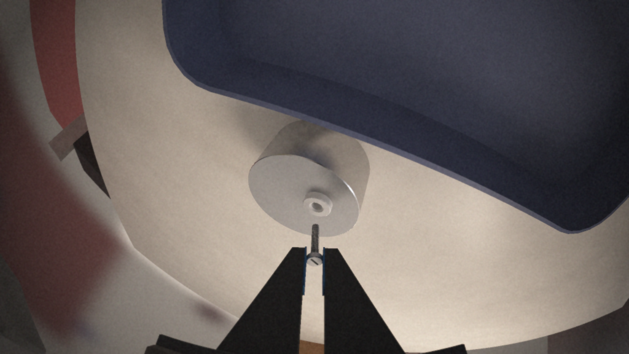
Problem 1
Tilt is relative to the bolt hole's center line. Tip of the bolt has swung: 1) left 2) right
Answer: 1
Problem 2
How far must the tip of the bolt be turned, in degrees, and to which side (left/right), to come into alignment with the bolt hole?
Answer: 13 degrees, right
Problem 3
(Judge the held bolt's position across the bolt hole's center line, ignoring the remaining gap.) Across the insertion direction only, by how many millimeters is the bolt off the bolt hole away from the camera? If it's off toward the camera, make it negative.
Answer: +12.6 mm
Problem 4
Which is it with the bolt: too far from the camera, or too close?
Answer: Too far from the camera, 12.6 mm.
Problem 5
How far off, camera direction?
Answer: 12.6 mm too far from the camera.
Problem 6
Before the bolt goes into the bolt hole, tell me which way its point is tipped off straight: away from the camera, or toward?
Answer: Away
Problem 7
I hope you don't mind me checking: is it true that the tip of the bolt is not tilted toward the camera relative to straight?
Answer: Yes
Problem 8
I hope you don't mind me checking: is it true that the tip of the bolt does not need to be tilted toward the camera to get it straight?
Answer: No
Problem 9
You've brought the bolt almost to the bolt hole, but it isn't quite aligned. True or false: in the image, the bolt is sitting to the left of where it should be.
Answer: False
